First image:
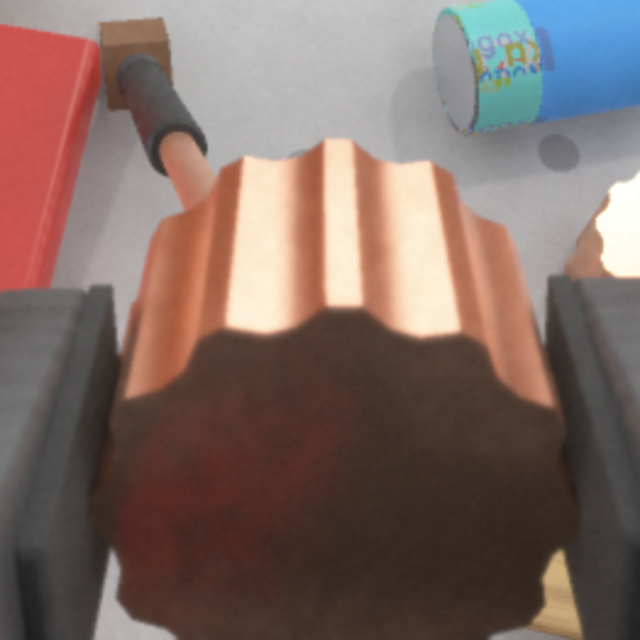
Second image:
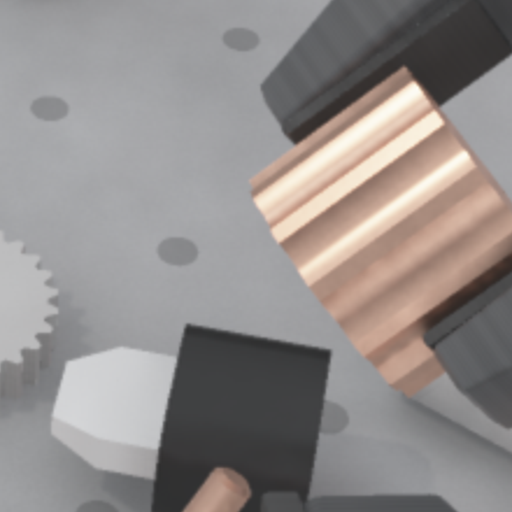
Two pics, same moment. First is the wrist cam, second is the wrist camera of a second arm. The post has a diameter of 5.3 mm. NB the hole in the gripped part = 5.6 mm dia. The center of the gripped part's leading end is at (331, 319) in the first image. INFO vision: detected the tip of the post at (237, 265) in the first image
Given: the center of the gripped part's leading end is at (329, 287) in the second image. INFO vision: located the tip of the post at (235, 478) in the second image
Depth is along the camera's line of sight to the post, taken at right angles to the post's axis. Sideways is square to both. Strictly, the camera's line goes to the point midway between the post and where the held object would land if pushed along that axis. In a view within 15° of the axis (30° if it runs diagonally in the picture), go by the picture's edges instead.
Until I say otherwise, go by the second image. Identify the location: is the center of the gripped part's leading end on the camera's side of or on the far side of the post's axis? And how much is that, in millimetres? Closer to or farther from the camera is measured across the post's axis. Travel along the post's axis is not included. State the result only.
Far side, 0.2 mm
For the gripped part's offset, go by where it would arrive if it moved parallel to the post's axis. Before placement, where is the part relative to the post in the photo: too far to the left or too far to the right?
It's too far to the left.
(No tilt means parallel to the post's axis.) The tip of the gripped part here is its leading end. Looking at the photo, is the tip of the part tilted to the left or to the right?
To the left.
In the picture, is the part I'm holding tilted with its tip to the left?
Yes
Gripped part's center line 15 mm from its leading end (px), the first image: (333, 440)
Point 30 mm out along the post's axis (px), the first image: (291, 368)
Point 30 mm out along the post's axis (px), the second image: (379, 285)
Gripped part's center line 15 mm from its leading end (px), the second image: (433, 213)
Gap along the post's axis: 26.1 mm
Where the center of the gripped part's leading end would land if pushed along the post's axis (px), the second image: (205, 454)
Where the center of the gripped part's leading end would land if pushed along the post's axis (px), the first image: (276, 239)
